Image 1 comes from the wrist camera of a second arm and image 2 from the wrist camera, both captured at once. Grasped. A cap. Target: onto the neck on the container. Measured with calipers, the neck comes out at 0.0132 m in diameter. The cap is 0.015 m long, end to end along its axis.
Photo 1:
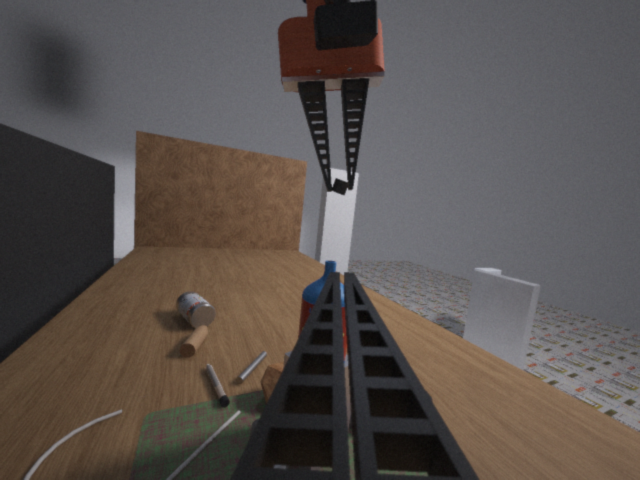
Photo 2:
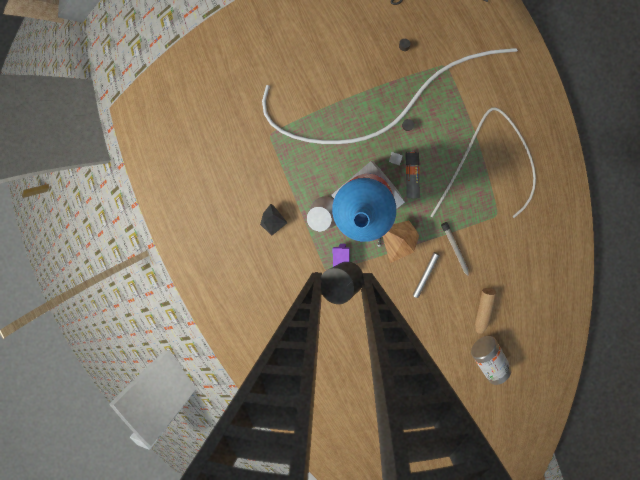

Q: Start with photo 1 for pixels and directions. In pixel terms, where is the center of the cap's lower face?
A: (337, 193)
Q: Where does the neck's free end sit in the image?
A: (331, 261)
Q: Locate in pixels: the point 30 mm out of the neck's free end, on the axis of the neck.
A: (333, 235)
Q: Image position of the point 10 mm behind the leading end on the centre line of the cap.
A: (340, 184)
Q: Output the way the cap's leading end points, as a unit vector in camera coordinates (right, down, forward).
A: [-0.35, 0.91, 0.24]
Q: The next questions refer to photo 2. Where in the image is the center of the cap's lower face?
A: (348, 277)
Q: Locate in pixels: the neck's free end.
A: (361, 220)
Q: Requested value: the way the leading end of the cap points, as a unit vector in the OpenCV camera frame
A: [0.44, -0.13, 0.89]
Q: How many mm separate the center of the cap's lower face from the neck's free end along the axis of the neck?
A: 79 mm
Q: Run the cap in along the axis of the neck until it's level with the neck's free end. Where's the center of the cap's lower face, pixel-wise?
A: (360, 235)
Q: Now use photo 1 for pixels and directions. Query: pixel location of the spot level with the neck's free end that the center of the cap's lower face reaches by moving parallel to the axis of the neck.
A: (330, 259)
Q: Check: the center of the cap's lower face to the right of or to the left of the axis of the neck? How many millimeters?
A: 1 mm left
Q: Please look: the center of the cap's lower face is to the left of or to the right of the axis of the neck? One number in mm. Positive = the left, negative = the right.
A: 1
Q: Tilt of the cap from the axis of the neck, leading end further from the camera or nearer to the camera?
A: Further
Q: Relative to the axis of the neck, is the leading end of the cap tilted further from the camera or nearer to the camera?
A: Further
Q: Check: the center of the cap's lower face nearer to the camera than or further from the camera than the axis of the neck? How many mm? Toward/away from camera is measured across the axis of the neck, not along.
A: 11 mm further
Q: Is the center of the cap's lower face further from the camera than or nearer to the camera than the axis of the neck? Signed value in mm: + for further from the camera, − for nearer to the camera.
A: 11
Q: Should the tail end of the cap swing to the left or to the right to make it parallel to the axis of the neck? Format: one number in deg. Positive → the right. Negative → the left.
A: -15
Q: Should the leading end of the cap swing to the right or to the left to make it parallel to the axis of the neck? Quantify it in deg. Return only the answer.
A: 15° right
